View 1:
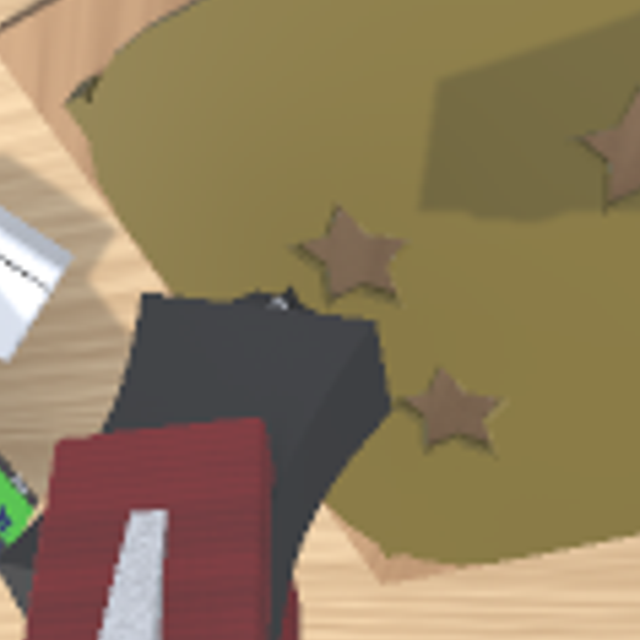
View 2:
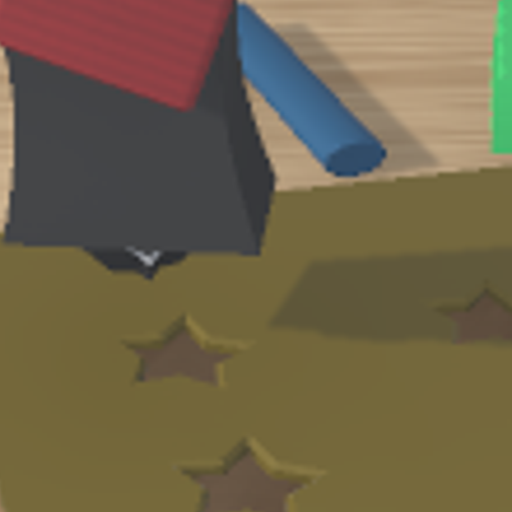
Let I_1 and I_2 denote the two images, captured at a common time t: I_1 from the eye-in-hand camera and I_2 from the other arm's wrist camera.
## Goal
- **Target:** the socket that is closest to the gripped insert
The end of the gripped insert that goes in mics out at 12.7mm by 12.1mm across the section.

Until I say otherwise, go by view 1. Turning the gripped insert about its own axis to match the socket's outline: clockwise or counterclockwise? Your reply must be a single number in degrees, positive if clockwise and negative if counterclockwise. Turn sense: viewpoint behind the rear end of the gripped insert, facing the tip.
-25

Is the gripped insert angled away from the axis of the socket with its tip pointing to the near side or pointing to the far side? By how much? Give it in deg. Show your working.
Tip at (287, 309)
10 mm back along its center line: (255, 375)
If it were straight, that would be at (259, 366)
The difference has a component of 9.9 px to the far side
At about 6.73 px/mm, that's 9.9 / 6.73 = 1.5 mm
Its rear end leans asin(1.5 / 10) = 9° that way, so its tip points to the near side
=> 9° to the near side

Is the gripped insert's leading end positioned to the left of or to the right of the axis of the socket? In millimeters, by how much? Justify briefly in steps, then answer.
Tip at (287, 309), socket at (352, 262)
Gap along the axis ≈ 10.5 mm
Pushed straight in, it lands at (314, 253)
Its miss has a component of 37.7 px left
Scale that way ≈ 8.73 px/mm
Offset = 37.7 / 8.73 = 4.3 mm
=> 4.3 mm left
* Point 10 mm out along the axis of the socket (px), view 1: (327, 316)
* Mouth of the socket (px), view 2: (182, 352)
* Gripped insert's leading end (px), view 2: (145, 260)
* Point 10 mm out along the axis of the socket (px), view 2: (184, 272)
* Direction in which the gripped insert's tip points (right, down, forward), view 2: [0.16, 0.81, 0.56]
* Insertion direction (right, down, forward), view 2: [0.06, 0.88, 0.48]
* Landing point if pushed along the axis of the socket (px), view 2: (144, 342)

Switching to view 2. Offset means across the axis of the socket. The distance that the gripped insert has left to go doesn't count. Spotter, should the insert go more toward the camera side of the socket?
Yes

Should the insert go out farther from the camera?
No
